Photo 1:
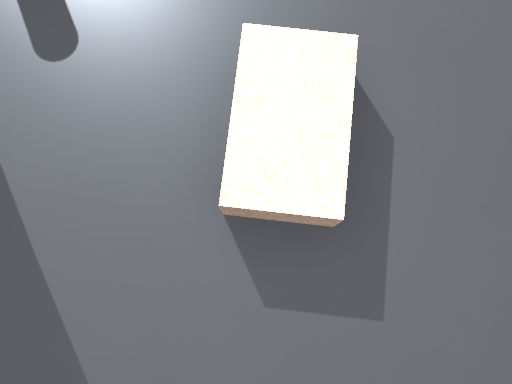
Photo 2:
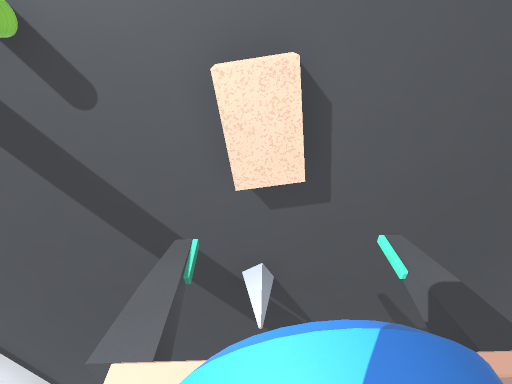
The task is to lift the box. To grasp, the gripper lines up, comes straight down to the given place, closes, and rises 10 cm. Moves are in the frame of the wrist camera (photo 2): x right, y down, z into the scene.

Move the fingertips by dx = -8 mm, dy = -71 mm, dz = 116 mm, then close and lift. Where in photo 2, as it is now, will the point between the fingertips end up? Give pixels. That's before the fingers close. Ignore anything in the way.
(263, 135)

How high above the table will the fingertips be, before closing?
43 mm

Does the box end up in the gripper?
No
